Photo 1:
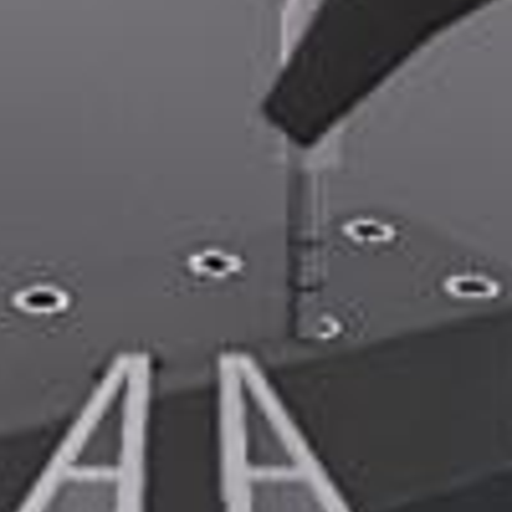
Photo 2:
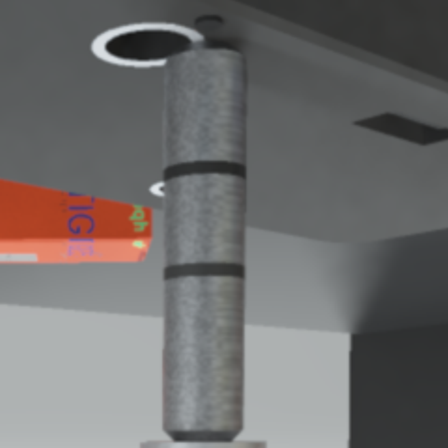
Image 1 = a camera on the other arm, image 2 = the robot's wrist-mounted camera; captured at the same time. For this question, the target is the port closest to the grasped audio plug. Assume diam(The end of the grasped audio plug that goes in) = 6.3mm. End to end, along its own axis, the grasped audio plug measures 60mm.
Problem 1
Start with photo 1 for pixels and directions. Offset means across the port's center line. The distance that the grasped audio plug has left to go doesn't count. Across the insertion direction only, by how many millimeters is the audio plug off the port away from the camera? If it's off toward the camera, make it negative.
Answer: -4 mm
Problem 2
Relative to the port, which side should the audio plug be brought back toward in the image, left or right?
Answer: Right
